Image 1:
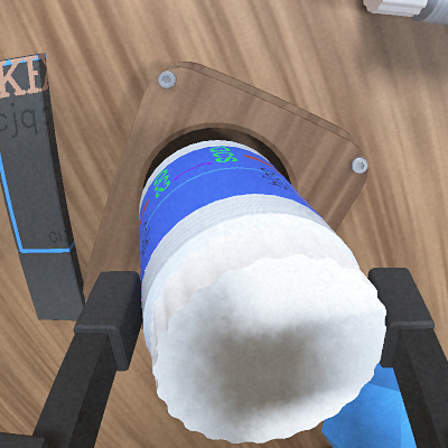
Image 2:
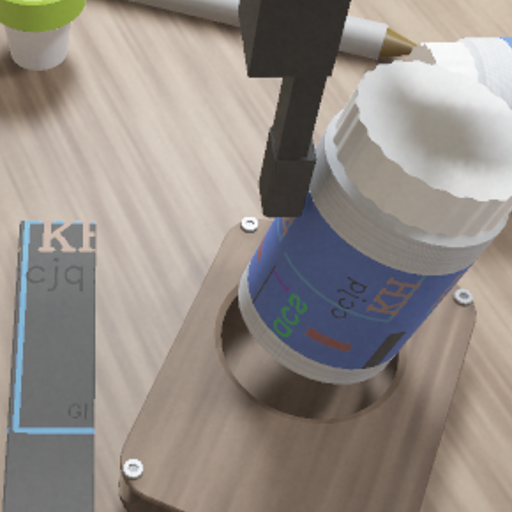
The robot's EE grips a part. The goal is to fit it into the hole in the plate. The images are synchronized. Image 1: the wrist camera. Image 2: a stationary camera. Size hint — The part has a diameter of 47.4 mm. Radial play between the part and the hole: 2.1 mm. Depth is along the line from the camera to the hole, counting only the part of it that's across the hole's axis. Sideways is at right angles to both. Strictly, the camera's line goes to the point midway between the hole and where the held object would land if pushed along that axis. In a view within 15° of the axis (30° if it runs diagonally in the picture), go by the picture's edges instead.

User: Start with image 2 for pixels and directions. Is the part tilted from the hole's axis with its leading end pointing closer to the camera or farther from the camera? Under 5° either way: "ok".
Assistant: closer
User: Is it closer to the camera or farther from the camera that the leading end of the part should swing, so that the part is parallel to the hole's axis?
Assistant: farther
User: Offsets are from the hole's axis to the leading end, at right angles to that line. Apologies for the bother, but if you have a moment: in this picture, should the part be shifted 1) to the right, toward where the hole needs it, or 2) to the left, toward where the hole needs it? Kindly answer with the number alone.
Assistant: 1
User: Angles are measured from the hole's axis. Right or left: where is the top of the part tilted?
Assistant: right
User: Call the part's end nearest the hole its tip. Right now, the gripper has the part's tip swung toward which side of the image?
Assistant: Left
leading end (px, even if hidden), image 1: (213,211)
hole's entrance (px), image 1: (216,201)
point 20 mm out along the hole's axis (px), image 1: (211,228)
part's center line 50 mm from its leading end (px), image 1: (247,294)
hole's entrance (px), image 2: (310,339)
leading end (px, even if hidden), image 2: (314,317)
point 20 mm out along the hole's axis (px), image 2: (323,299)
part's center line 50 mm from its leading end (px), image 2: (397,198)
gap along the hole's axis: 9.8 mm
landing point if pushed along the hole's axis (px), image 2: (308,335)
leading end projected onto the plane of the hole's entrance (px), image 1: (215,198)
